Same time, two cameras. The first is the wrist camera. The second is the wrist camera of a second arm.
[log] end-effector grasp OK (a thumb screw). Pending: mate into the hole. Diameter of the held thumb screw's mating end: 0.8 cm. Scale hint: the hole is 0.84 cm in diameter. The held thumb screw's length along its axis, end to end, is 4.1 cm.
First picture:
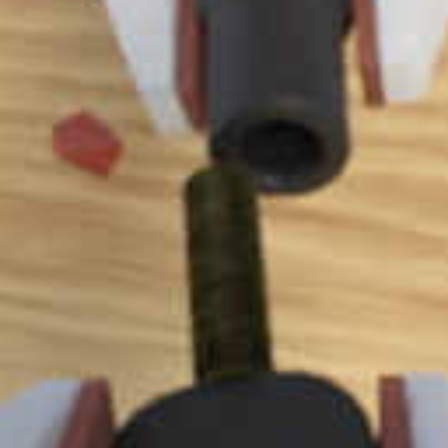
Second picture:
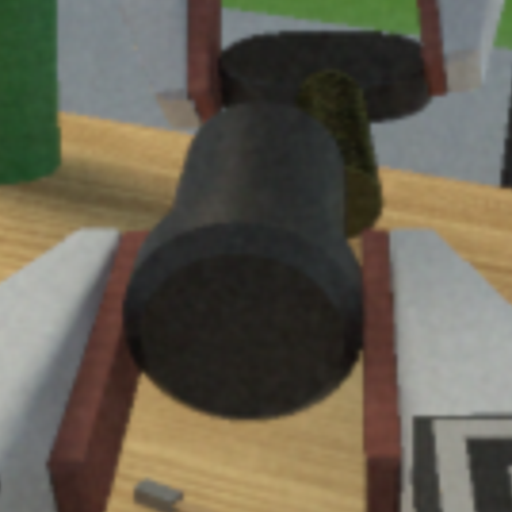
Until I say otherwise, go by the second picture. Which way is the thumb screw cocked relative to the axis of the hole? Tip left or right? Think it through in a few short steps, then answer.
Tip at (342, 205)
30 mm back along its center line: (327, 83)
If it were straight, that would be at (343, 79)
The difference has a component of 15.5 px left
At about 8.63 px/mm, that's 15.5 / 8.63 = 1.8 mm
Its rear end leans asin(1.8 / 30) = 3° that way, so its tip points right
Answer: right
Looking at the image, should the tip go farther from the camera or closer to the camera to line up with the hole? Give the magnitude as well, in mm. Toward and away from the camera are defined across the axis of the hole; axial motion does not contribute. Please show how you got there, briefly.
The second picture: tip at (342, 205), hole at (265, 174)
The first picture: tip at (220, 188), hole at (279, 154)
Let g be the gap along the axis, d the offset away from the second picture's camera, and s the offset to the right in the second picture
s ≈ 7.3 mm
In the second picture it looks -1.7 mm out along the axis: 0.46 g - 0.88 d + 0.07 s = -1.7
In the first picture it looks 3.4 mm out along the axis: 0.75 g + 0.63 d + 0.19 s = 3.4
Solving: g = 0.4 mm, d = 2.7 mm
Answer: 2.7 mm closer
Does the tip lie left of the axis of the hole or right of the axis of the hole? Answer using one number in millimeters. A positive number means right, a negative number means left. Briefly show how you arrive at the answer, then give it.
Tip at (342, 205), hole at (265, 174)
Gap along the axis ≈ 0.4 mm
Pushed straight in, it lands at (342, 207)
Its miss has a component of 79.5 px right
Scale that way ≈ 10.93 px/mm
Offset = 79.5 / 10.93 = 7.3 mm
Answer: 7.3
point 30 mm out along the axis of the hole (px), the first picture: (287, 422)
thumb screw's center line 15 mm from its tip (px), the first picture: (229, 310)
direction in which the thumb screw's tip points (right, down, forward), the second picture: [0.11, 0.55, -0.83]
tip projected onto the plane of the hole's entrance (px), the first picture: (220, 185)
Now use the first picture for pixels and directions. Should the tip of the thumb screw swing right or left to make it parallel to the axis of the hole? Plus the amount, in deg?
4° right
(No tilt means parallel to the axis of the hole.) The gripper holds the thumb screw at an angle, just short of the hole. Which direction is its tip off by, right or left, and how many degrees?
Left, 4 degrees
